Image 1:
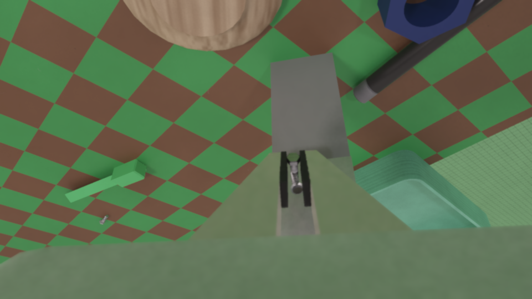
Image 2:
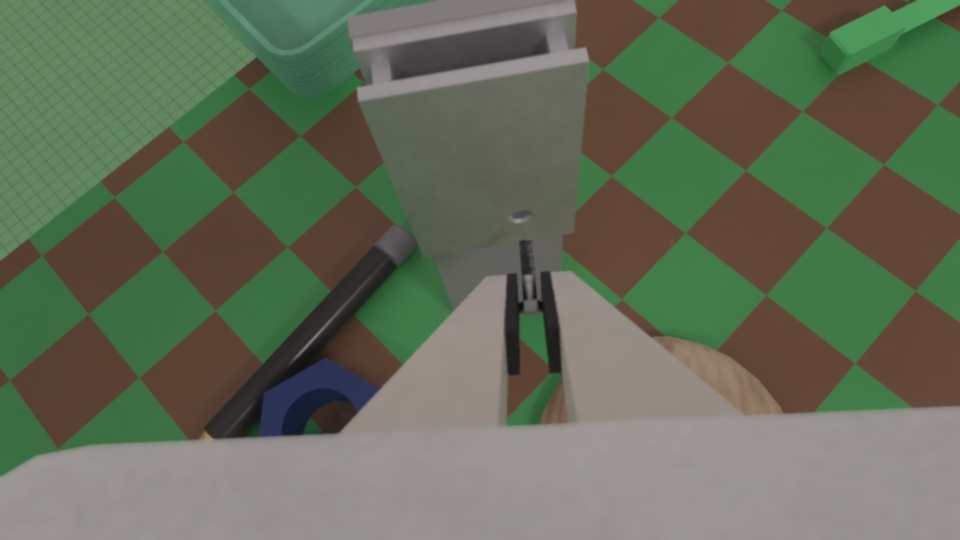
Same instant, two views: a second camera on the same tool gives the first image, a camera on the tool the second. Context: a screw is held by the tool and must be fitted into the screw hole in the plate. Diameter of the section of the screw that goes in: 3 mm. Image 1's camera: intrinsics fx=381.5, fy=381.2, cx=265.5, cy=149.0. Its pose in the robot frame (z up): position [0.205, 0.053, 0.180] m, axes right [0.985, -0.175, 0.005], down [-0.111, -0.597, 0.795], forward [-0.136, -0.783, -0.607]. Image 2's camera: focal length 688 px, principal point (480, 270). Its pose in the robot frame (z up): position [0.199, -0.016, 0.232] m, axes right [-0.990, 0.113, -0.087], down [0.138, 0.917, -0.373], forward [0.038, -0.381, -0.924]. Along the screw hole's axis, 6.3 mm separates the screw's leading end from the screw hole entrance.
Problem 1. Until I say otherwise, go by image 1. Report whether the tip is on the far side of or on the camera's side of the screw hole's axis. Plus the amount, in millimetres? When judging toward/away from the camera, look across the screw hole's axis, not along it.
Camera's side, 1.0 mm
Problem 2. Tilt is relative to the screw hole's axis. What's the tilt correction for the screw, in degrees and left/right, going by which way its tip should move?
6.2° right
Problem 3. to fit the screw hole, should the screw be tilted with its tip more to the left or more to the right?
right
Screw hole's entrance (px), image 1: (297, 188)
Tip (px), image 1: (295, 182)
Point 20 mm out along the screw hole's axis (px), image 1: (289, 160)
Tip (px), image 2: (525, 240)
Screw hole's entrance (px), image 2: (521, 216)
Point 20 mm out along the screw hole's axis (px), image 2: (536, 302)
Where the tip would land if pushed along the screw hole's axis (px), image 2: (520, 214)
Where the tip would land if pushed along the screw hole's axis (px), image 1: (297, 190)
